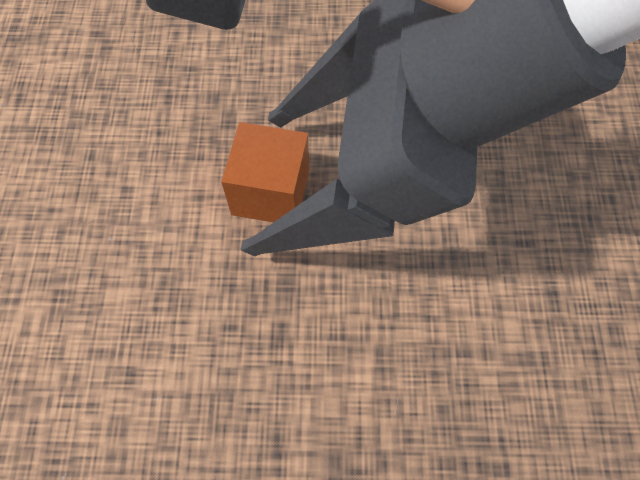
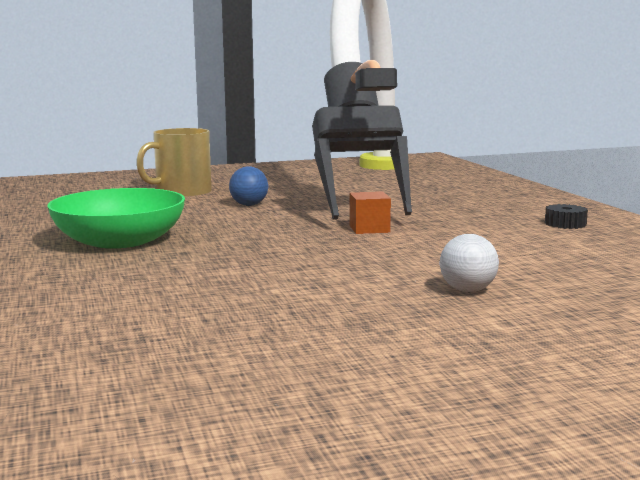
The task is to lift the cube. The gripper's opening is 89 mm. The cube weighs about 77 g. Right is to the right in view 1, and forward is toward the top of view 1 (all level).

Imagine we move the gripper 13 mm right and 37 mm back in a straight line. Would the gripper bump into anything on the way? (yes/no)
yes
